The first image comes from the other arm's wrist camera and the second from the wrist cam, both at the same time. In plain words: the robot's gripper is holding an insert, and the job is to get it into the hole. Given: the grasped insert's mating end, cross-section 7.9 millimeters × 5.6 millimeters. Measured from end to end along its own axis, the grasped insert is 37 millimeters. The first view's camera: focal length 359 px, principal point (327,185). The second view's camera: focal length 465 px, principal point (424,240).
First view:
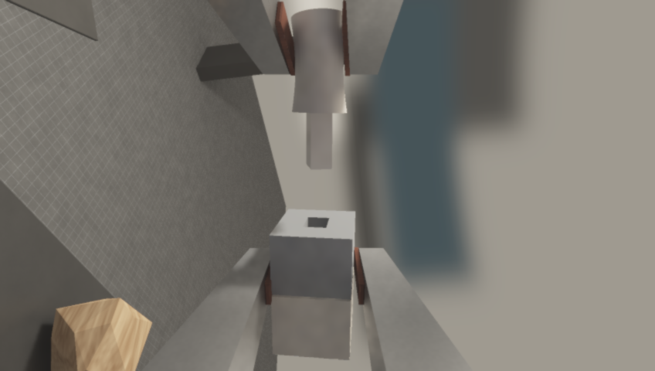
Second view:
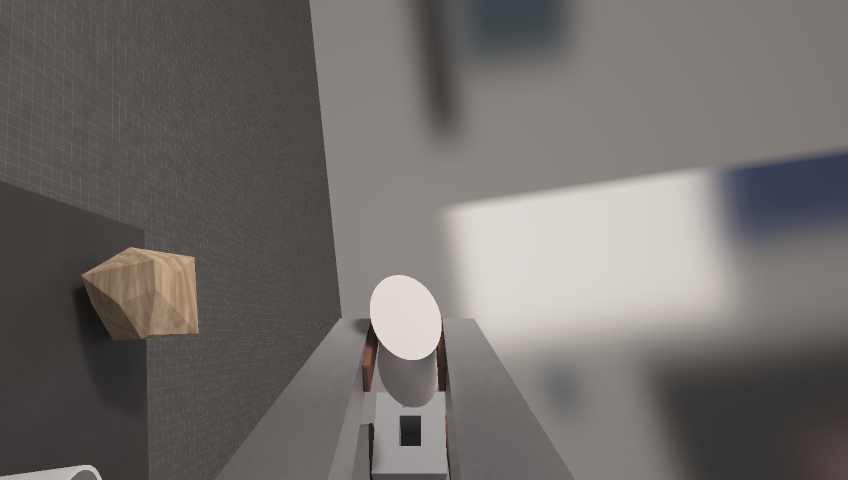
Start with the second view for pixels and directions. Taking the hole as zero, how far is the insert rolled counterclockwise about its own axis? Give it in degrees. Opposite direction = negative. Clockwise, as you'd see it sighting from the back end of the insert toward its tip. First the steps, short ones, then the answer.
Across its tip, its midline runs from (398,394) to (419,388)
Matched to the hole, that would run from (398,391) to (419,391)
So it's rolled about 17° counterclockwise
Answer: 17

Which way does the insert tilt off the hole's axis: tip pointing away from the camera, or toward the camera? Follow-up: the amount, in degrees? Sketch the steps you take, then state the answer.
Tip at (408,391)
30 mm back along its center line: (406,332)
If it were straight, that would be at (406,332)
The difference has a component of 0.0 px toward the camera
At about 4.07 px/mm, that's 0.0 / 4.07 = 0.0 mm
Its back end leans asin(0.0 / 30) = 0° that way
Answer: 0°

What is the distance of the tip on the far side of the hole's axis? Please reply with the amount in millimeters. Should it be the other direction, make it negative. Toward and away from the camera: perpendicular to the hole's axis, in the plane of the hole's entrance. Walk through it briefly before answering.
The second view: tip at (408,391), hole at (410,430)
The first view: tip at (318,167), hole at (316,222)
Let g be the gap along the axis, d the offset away from the second view's camera, and s the offset to the right in the second view
s ≈ 0.2 mm
In the second view it looks 9.5 mm out along the axis: 0.33 g + 0.94 d = 9.5
In the first view it looks 14.9 mm out along the axis: 0.95 g + 0.32 d - 0.02 s = 14.9
Solving: g = 13.9 mm, d = 5.2 mm
Answer: 5.2

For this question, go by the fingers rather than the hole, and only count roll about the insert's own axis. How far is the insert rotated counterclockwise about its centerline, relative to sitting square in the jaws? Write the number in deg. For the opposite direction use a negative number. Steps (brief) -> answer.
Across its tip, its midline runs from (398,394) to (419,388)
Square in the fingers, that would run from (398,391) to (419,391)
So it's rolled about 17° counterclockwise
Answer: 17

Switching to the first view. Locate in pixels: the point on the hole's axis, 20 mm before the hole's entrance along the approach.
(316,147)

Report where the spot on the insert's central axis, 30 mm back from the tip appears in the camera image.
(319,49)

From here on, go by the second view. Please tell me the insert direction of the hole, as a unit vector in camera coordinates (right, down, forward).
[0.00, 0.67, 0.75]

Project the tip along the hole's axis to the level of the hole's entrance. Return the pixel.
(409,412)

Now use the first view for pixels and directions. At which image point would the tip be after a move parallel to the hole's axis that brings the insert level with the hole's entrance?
(318,216)
